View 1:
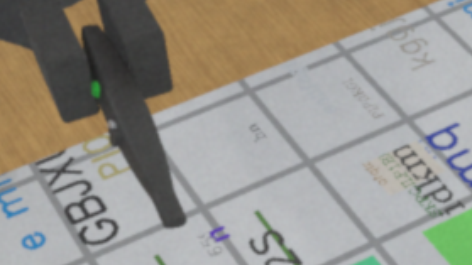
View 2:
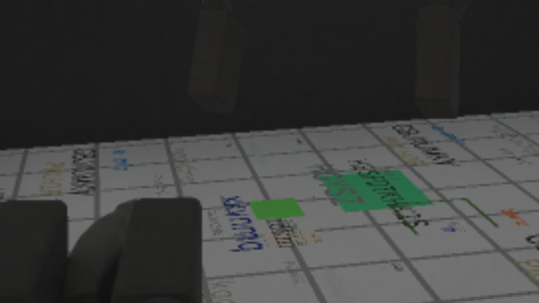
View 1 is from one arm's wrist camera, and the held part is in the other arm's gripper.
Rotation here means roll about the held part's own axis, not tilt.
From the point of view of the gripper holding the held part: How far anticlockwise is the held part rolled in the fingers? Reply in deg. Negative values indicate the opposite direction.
17
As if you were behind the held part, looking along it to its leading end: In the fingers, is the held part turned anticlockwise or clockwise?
anticlockwise
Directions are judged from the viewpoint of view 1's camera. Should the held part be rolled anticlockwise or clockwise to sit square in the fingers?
anticlockwise
